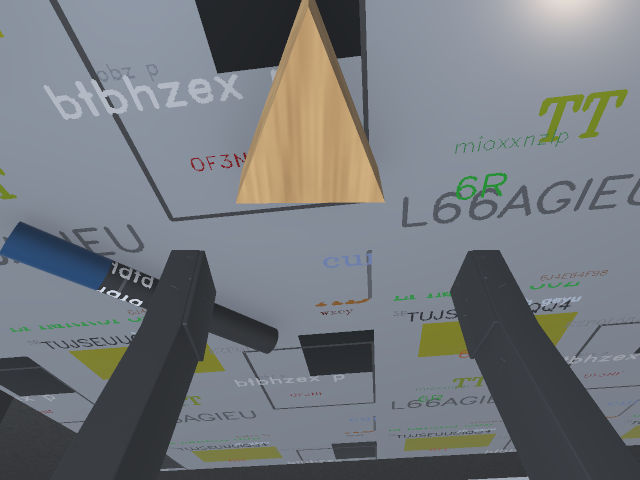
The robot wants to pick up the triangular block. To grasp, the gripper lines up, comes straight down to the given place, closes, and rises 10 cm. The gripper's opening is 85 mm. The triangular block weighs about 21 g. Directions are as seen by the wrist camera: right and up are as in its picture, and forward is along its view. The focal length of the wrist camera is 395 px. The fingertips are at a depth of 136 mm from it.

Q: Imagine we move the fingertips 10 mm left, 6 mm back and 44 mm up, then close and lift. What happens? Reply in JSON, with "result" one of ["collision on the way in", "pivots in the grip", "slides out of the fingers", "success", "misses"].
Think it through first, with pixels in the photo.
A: Open fingertips: [176, 138] and [434, 140]
Their height above the table: 15 mm
Way in: clear.
The fingers overlap it by 5 mm from their tips.
Width at the pads: 43 mm
Once gripped, the pads press on it about 25° from head-on.
Weight: about 21 g
Center of mass: [309, 135], 1 mm horizontally from the middle of where it's gripped
The pads can hold that.
Answer: {"result": "success"}

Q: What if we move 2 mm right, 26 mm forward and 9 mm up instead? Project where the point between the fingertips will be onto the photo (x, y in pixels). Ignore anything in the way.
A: [337, 244]

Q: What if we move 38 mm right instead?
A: [446, 272]

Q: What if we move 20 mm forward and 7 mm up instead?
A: [333, 250]

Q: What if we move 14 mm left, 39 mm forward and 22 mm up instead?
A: [300, 215]
